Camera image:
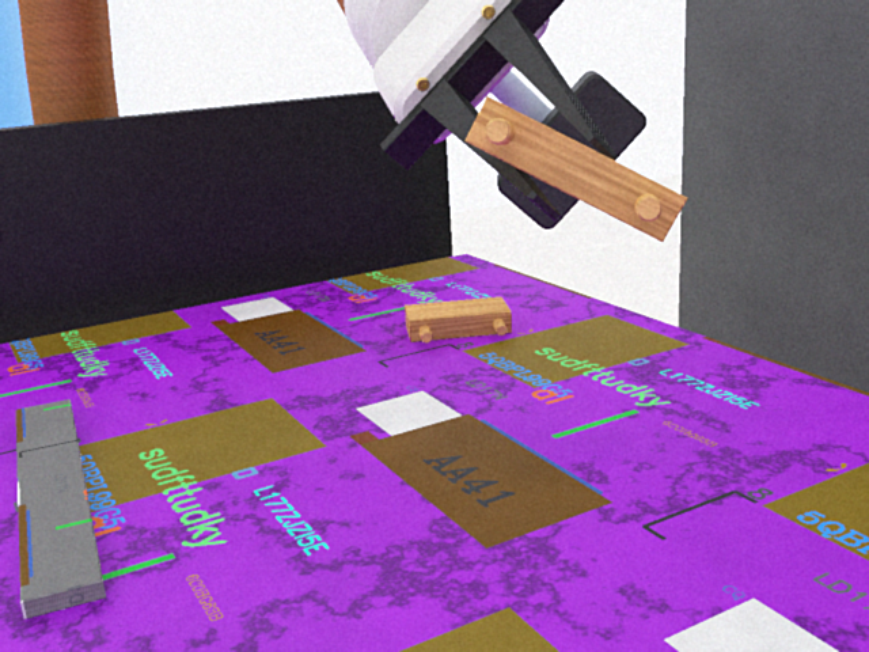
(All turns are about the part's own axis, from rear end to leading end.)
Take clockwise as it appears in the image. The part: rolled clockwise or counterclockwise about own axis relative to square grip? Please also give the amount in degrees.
counterclockwise, 17°
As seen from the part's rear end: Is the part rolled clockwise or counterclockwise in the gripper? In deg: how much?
clockwise, 17°
